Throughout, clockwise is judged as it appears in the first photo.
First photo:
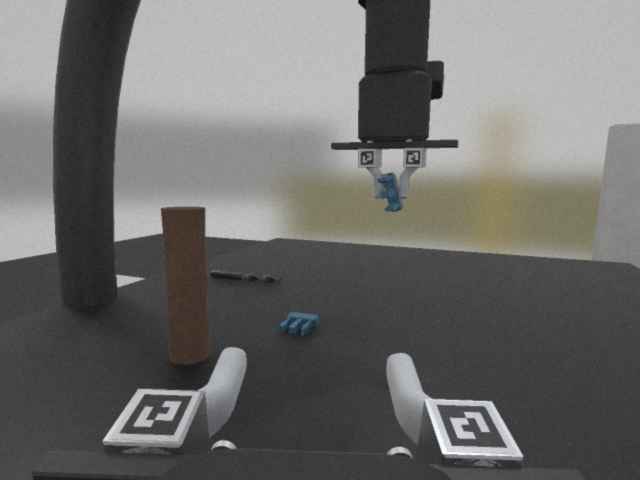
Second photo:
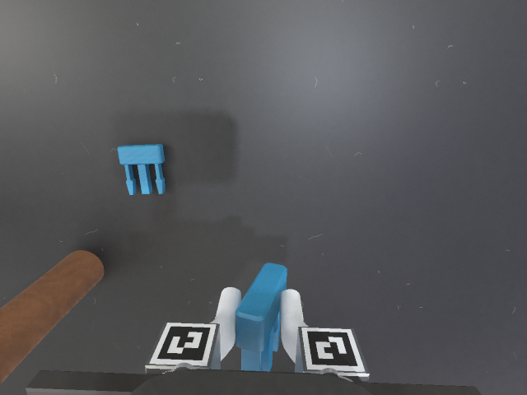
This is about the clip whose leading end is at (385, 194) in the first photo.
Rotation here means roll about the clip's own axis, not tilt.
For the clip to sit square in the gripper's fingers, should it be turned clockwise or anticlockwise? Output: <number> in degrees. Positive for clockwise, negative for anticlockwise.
17
